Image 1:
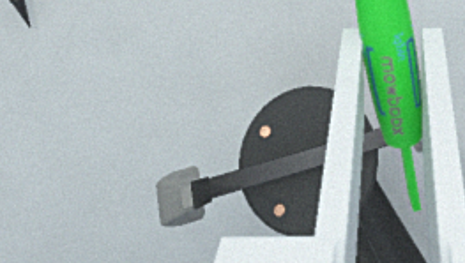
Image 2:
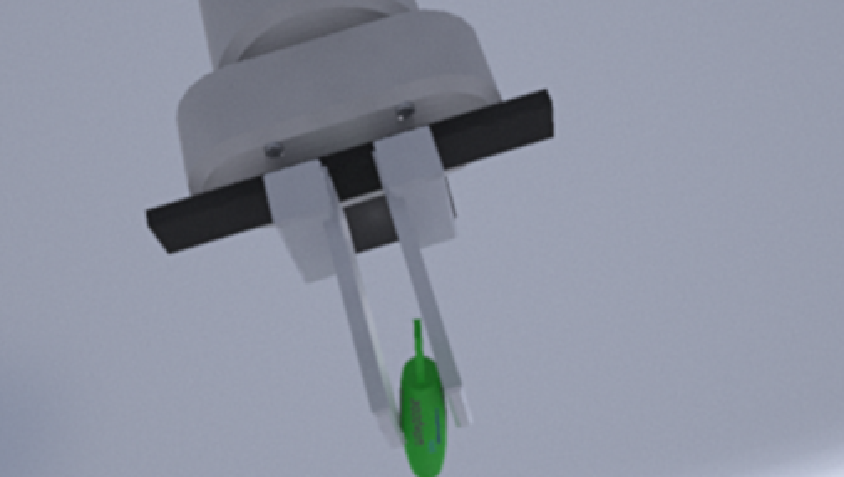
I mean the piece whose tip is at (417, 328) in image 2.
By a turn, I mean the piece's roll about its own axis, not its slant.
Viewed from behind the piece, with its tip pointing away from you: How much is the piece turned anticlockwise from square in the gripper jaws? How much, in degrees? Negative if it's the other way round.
10.5
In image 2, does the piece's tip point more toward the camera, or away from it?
Toward
